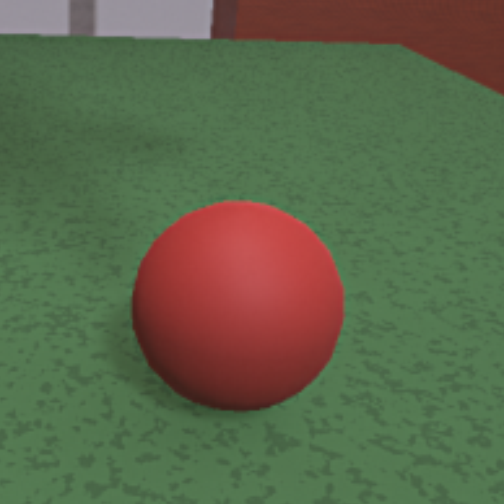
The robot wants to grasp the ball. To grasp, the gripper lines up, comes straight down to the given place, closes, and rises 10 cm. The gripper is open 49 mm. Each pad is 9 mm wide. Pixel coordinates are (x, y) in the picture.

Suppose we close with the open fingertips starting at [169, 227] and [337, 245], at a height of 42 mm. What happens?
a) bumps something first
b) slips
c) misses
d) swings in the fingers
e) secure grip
b
